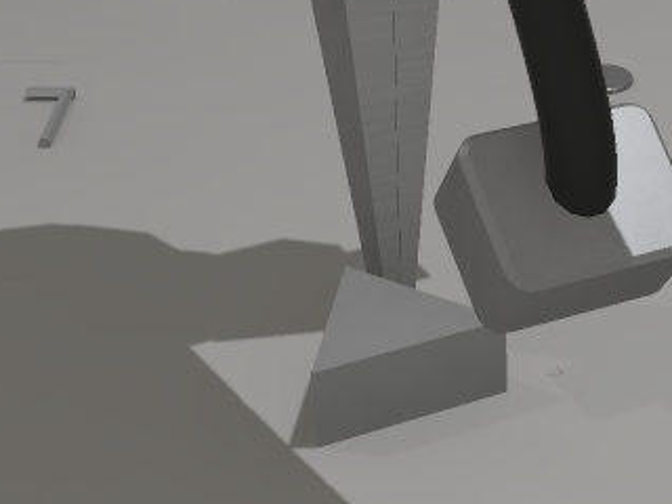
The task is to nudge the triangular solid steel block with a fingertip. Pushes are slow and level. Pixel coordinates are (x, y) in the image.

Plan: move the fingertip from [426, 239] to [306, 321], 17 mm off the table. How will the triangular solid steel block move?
It slides, and turns counterclockwise by about 50° (seen from above).
